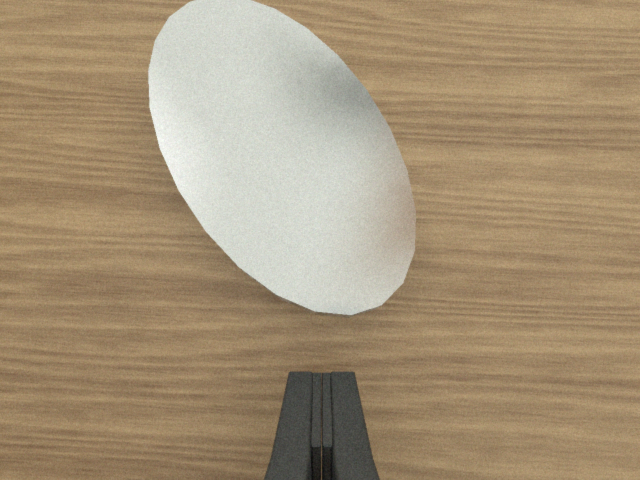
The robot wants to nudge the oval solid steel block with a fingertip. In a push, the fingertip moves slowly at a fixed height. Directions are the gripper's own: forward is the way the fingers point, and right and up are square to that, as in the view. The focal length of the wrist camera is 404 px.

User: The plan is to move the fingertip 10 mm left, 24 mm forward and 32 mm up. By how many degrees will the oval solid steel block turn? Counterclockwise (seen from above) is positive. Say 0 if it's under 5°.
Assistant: 0

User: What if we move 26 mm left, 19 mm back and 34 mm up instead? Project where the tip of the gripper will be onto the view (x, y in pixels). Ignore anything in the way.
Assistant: (207, 346)
